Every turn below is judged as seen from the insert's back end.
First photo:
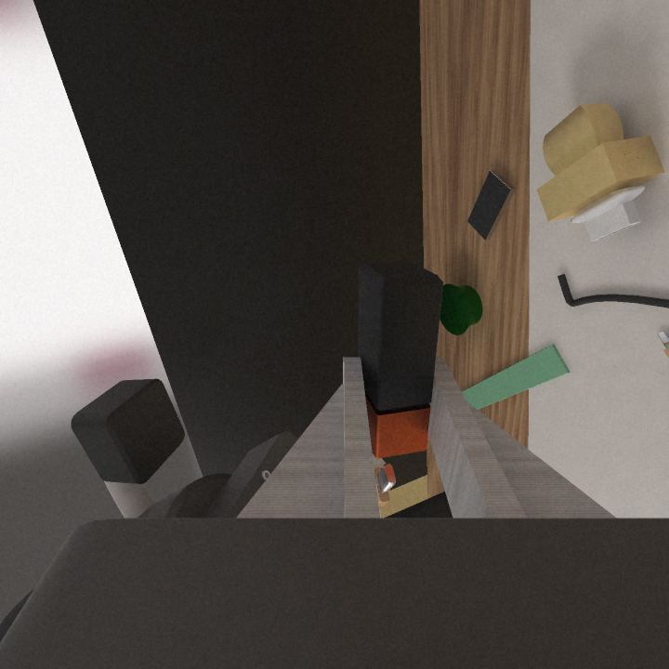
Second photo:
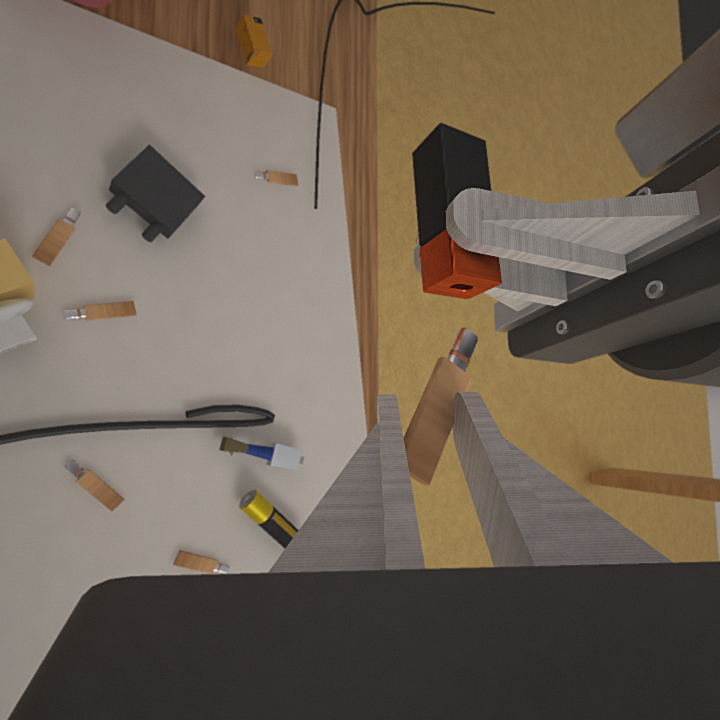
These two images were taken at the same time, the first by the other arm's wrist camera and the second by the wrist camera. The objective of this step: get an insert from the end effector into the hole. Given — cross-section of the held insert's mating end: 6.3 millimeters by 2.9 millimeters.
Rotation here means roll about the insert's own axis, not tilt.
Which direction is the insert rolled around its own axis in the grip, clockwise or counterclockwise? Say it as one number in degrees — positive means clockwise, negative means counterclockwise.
30.8
